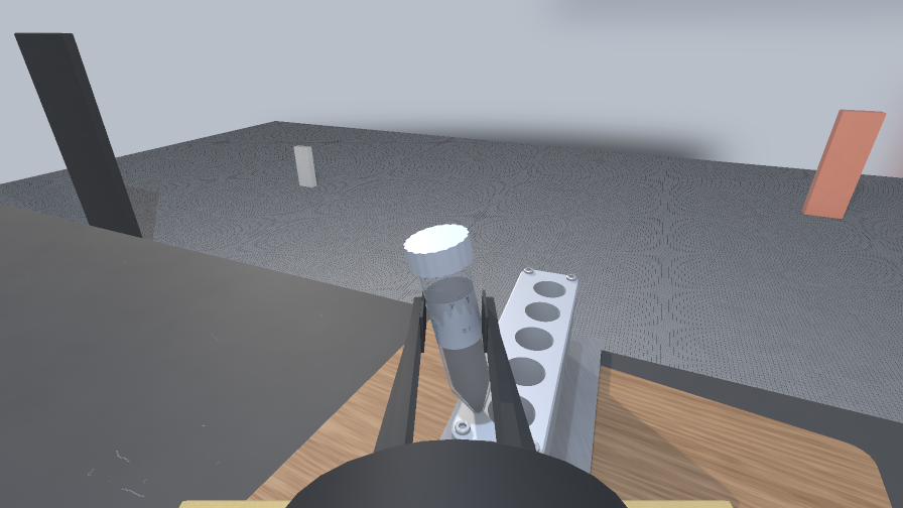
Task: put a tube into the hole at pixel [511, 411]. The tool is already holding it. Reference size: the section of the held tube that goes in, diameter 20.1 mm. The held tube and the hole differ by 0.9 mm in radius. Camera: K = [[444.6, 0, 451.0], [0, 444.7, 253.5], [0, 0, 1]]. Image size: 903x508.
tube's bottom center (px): (478, 410)
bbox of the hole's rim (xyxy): [487, 393, 535, 430]
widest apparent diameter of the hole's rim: 48 px
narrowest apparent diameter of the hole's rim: 36 px
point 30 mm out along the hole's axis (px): (515, 359)
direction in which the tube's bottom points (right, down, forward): [0.21, 0.88, 0.42]
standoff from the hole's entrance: 0.7 mm
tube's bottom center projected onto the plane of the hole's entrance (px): (478, 411)
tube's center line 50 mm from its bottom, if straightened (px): (482, 320)

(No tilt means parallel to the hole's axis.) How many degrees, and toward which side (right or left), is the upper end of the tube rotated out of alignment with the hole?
12.0° to the left

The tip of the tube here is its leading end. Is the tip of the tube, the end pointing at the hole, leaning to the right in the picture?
Yes

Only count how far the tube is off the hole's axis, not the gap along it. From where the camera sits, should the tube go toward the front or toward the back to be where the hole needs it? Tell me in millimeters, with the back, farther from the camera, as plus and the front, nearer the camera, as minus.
+2.2 mm

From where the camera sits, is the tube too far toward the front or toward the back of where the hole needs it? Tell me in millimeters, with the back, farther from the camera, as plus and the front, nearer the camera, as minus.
-2.2 mm

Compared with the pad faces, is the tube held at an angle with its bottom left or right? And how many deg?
right, 12.0°
